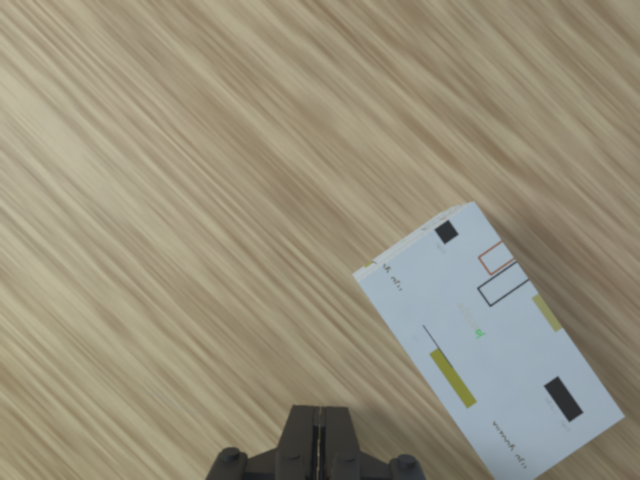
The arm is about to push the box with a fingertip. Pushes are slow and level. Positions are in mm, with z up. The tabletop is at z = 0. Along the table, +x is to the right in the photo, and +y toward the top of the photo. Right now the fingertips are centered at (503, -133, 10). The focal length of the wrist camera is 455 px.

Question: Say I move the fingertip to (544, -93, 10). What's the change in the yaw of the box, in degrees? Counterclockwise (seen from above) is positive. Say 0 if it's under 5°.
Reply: -31

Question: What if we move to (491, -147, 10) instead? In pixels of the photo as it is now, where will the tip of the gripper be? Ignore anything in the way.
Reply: (282, 479)

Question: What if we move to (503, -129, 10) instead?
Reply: (319, 424)

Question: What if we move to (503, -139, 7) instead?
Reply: (318, 450)
